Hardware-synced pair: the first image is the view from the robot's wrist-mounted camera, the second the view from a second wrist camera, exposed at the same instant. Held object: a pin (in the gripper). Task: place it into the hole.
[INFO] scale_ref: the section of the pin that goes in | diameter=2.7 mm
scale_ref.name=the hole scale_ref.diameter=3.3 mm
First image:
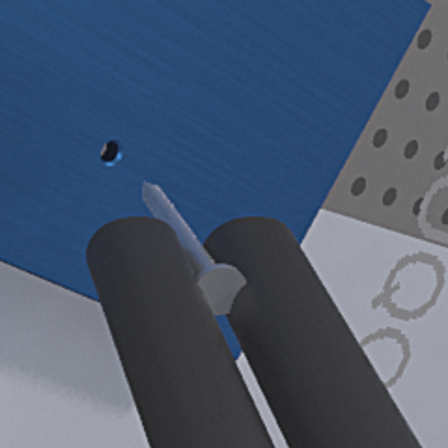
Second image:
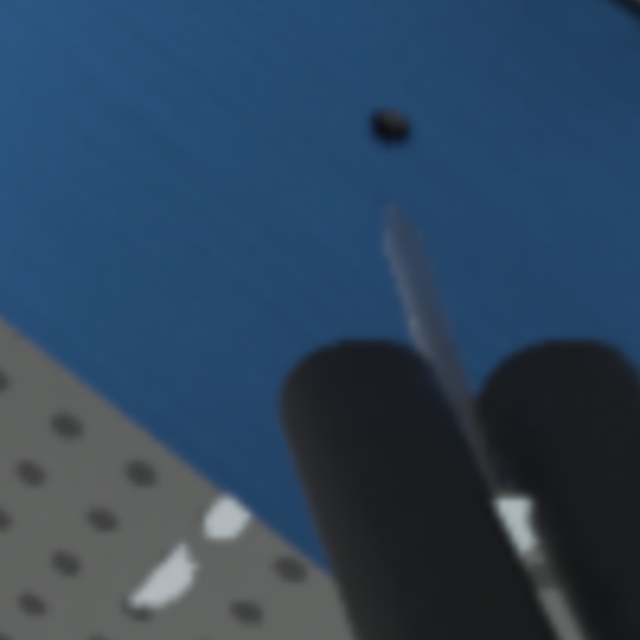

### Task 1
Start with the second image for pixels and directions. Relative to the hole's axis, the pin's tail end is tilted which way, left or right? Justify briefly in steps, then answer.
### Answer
Leading end at (391, 204)
20 mm back along its center line: (447, 375)
If it were straight, that would be at (321, 359)
The difference has a component of 121.2 px right
At about 14.21 px/mm, that's 121.2 / 14.21 = 8.5 mm
Its tail end leans asin(8.5 / 20) = 25° that way, so its leading end points left
Answer: right
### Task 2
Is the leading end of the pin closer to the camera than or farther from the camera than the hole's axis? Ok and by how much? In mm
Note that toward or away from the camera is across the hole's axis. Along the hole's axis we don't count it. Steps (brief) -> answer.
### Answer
The second image: leading end at (391, 204), hole at (389, 130)
The first image: leading end at (144, 183), hole at (111, 153)
Let g be the gap along the axis, d the offset away from the second image's camera, and s the offset to the right in the second image
s ≈ 2.6 mm
In the second image it looks 5.2 mm out along the axis: 0.59 g + 0.81 d - 0.01 s = 5.2
In the first image it looks 5.8 mm out along the axis: 0.69 g - 0.22 d - 0.7 s = 5.8
Solving: g = 10.6 mm, d = -1.3 mm
Answer: closer, 1.3 mm
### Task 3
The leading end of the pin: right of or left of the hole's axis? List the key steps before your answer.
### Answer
Leading end at (391, 204), hole at (389, 130)
Gap along the axis ≈ 10.7 mm
Pushed straight in, it lands at (424, 130)
Its miss has a component of 32.4 px right
Scale that way ≈ 12.46 px/mm
Offset = 32.4 / 12.46 = 2.6 mm
Answer: right
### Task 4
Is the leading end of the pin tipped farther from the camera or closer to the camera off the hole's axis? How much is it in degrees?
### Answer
farther, 5°
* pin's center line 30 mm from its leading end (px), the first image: (206, 272)
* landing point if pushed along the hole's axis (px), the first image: (95, 161)
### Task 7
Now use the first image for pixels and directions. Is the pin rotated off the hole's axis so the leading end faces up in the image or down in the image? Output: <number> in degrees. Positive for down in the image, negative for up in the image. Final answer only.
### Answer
-12
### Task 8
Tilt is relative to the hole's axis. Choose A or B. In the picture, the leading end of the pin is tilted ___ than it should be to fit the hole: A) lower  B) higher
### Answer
B
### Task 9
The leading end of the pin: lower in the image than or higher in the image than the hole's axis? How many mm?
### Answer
lower, 2.1 mm
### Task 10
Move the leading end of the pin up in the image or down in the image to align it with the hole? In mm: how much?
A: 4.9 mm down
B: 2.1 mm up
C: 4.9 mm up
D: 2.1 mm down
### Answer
B
